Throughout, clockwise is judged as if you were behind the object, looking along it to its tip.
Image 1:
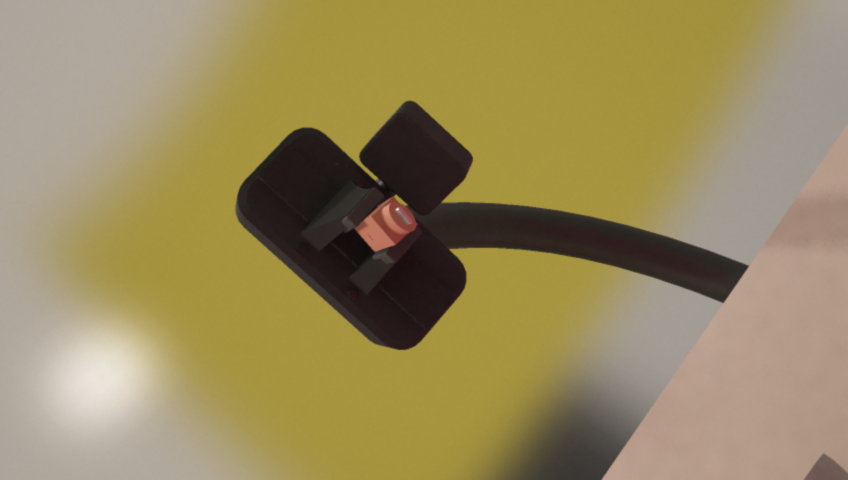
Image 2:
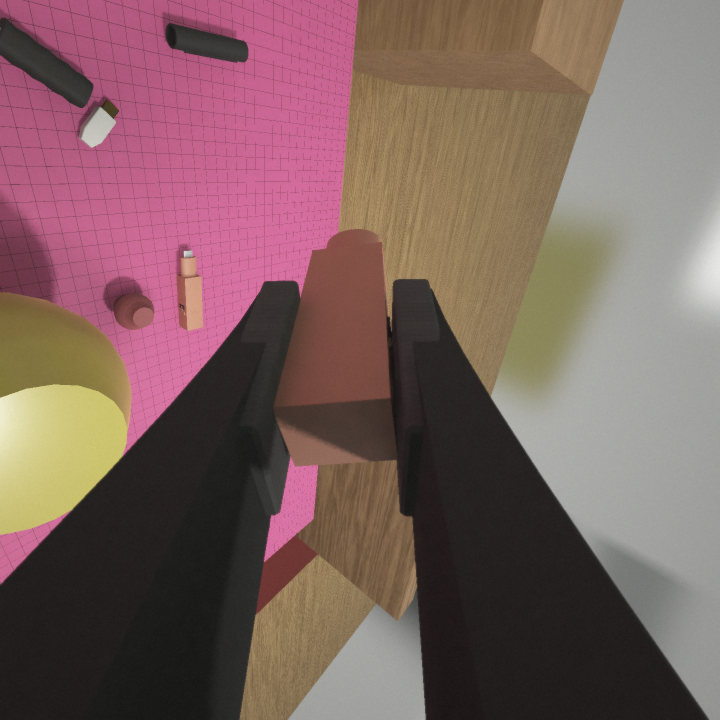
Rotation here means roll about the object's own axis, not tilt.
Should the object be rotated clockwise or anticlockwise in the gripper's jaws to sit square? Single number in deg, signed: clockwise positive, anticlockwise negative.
6
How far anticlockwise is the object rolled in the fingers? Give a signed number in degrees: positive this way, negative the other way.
6
